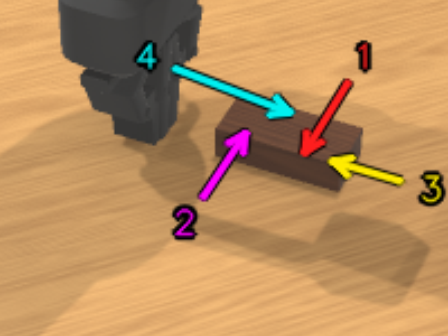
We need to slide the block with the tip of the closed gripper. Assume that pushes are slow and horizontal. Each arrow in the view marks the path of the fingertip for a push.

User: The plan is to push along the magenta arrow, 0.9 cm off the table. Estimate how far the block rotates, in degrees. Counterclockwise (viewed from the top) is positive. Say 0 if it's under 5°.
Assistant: -38
